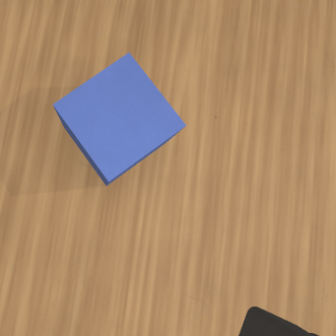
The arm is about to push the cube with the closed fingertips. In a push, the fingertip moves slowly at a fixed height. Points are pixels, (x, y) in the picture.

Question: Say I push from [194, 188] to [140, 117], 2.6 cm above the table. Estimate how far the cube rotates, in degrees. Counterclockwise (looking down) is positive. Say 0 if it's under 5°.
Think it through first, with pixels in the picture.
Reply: In the picture, it goes mostly up.
The center of mass is at [116, 126].
The push's line passes right of the center of mass.
Pushing up, right of the center of mass, turns it counterclockwise.
Answer: 32
